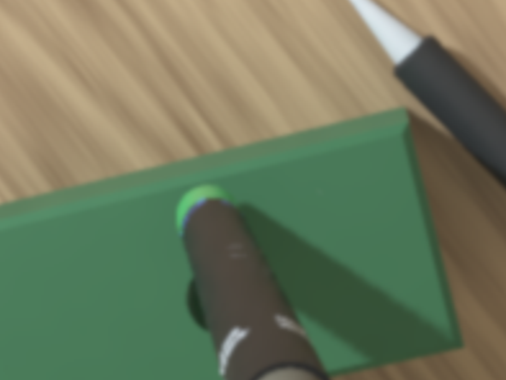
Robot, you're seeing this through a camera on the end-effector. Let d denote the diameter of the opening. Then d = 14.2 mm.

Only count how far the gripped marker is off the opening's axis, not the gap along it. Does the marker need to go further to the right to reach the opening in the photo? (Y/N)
Y

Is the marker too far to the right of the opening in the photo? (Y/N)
N

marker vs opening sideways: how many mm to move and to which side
2.4 mm, right

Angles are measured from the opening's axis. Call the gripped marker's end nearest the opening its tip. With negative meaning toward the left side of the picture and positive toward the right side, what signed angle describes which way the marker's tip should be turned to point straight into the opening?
+11°

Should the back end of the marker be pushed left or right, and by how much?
Left, 11°

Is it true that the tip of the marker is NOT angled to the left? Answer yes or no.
no

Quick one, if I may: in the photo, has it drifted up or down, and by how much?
Up, 16.4 mm

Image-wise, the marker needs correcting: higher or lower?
Lower

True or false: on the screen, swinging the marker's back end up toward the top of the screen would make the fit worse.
False

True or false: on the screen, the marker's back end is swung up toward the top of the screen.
False

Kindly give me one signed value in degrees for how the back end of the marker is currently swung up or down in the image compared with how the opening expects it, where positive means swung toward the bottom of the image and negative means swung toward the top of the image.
+3°
